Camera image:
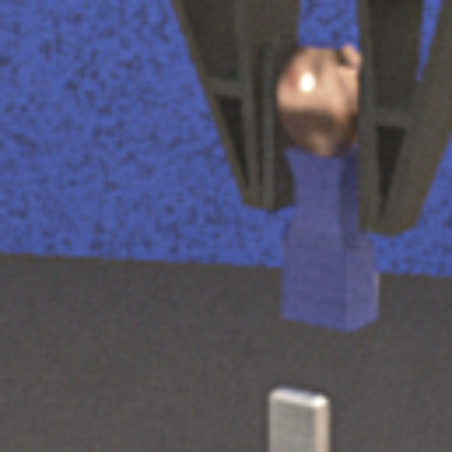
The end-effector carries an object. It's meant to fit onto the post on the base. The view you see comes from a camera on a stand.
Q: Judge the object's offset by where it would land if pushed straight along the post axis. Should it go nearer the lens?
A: Yes
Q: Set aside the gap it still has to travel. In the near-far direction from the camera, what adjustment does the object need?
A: Move it nearer the camera.
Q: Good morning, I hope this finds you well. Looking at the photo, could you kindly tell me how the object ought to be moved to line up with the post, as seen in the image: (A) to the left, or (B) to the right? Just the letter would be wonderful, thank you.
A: A
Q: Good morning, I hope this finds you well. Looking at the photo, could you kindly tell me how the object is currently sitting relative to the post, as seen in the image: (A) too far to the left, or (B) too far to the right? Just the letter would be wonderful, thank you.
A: B
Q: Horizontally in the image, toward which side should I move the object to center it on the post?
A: The left.
